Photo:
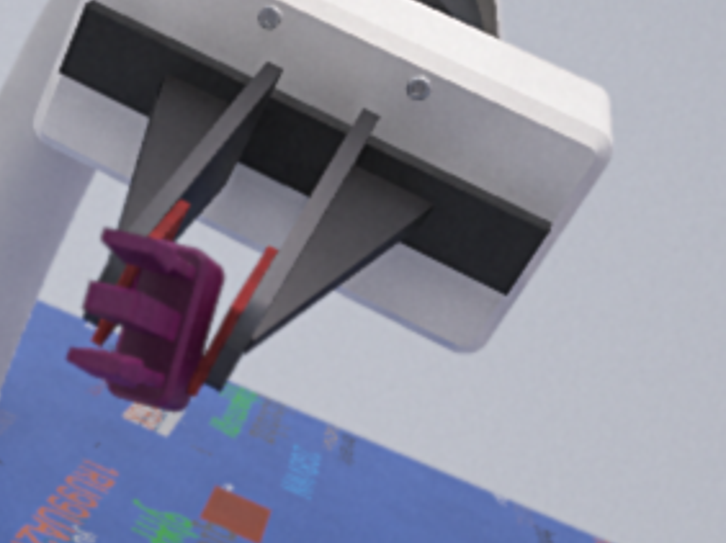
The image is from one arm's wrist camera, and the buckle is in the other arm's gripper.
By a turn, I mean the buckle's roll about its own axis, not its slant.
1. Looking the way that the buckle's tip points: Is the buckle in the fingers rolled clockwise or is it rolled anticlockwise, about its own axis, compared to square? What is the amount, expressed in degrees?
13 deg clockwise

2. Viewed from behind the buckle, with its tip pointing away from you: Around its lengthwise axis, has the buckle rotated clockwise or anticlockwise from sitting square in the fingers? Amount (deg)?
13 deg clockwise

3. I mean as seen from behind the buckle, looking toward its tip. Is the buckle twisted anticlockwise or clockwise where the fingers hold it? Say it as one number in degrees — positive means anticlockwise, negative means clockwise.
-13
